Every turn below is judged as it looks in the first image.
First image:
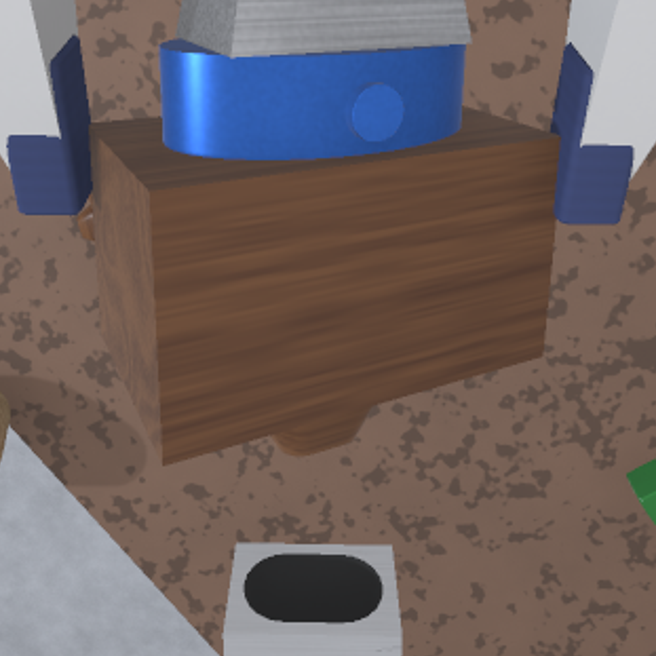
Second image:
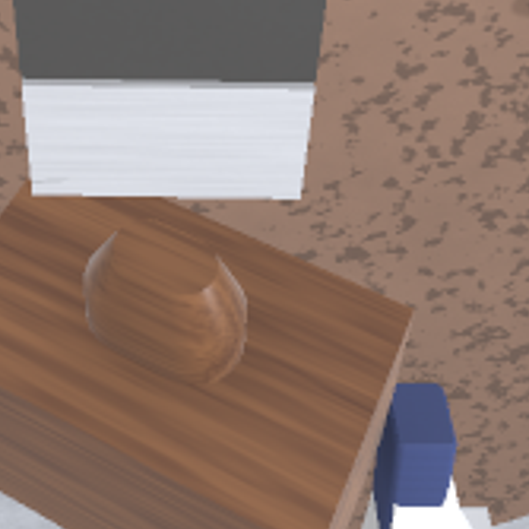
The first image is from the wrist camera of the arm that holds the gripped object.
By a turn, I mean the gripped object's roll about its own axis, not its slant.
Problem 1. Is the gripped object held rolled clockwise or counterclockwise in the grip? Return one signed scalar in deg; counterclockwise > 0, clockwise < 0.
27
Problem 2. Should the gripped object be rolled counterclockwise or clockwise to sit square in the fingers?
Clockwise
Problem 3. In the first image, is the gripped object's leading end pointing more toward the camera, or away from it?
Away
